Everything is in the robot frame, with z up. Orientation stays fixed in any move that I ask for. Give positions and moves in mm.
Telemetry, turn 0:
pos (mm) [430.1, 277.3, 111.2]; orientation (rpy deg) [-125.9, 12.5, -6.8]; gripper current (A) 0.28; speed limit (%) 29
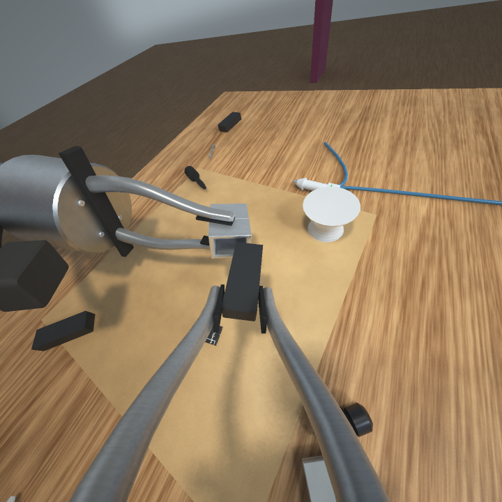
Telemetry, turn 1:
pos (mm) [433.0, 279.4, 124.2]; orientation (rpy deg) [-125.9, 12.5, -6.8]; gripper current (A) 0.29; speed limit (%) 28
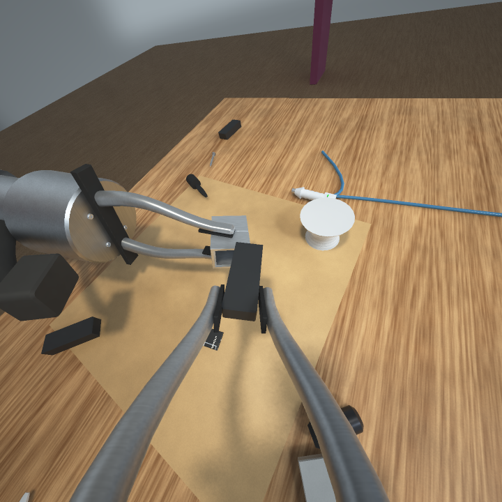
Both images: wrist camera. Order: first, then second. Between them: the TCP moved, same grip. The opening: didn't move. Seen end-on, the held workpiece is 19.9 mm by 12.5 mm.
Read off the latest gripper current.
0.29 A
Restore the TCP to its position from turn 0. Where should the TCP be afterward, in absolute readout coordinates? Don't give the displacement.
[430.1, 277.3, 111.2]
